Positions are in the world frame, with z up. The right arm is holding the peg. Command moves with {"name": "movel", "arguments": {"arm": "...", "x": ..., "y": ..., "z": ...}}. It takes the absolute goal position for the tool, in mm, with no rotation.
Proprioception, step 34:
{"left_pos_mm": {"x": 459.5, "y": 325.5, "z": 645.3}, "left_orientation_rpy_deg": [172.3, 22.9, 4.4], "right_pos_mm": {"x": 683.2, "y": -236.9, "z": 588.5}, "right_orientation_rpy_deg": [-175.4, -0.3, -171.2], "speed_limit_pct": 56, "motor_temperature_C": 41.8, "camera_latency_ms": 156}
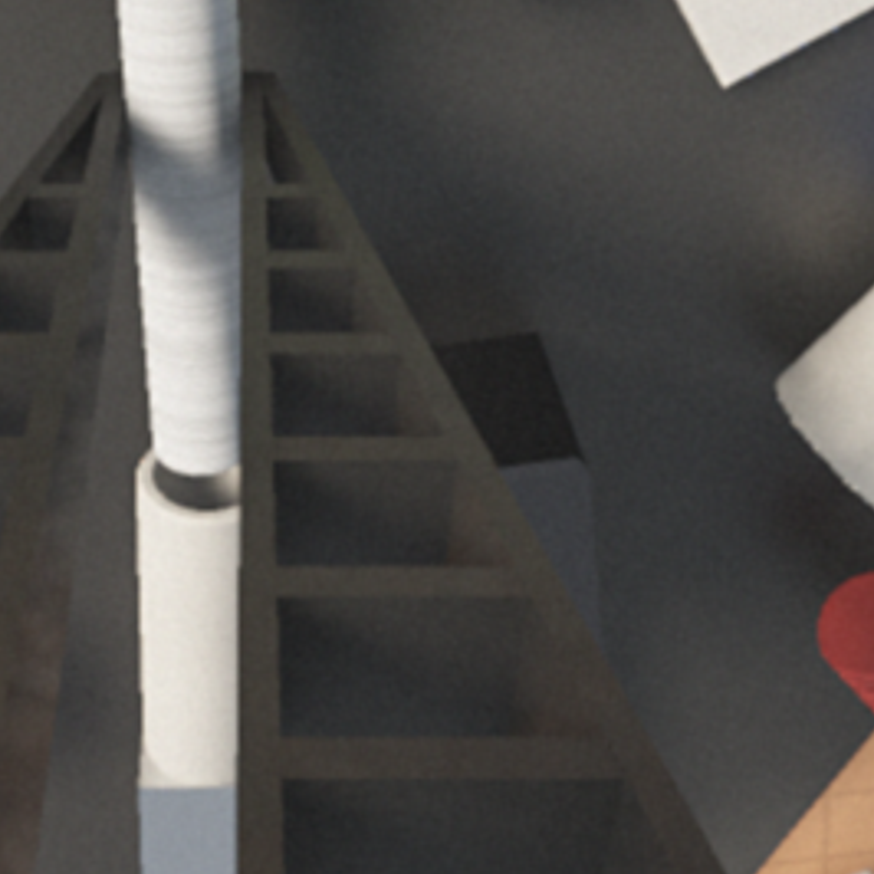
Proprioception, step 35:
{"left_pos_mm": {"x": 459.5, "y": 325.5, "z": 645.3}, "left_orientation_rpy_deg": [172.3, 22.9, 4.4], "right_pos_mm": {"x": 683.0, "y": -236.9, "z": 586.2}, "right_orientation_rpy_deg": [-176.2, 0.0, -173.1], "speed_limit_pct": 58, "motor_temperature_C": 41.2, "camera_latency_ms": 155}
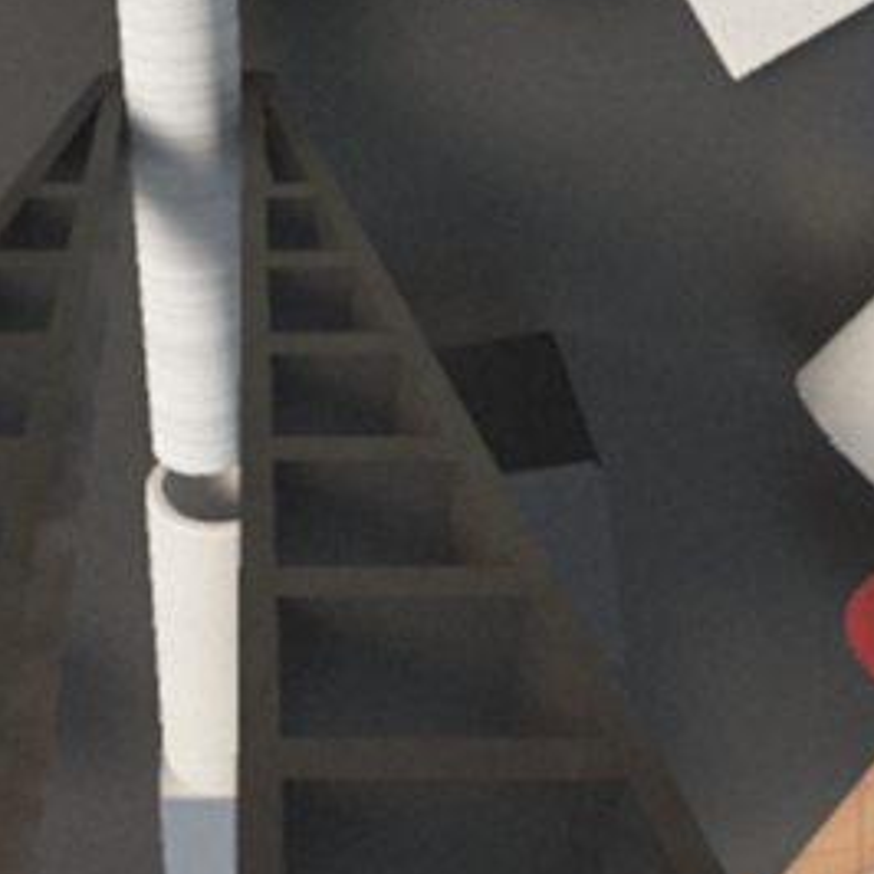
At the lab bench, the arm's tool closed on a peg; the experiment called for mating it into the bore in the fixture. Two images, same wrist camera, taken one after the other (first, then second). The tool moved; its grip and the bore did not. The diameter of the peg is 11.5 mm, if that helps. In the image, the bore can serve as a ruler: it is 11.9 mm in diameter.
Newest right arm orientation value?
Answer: [-176.2, 0.0, -173.1]
